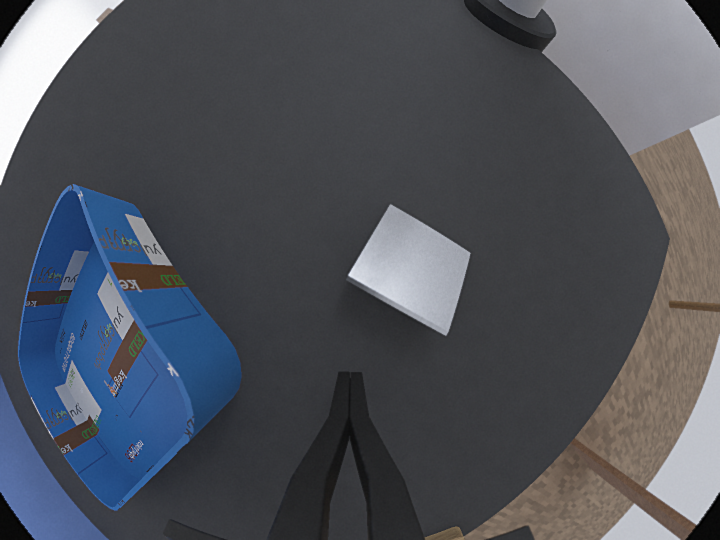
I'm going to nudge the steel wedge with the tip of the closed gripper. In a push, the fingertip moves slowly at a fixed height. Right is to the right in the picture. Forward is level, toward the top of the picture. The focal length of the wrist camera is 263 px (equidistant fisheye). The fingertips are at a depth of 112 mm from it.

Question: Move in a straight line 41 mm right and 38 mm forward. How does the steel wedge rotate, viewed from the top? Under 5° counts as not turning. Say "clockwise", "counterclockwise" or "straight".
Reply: counterclockwise

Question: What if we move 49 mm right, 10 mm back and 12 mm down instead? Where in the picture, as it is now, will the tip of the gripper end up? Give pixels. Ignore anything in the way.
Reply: [443, 388]

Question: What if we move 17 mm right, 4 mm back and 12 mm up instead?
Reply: [390, 403]
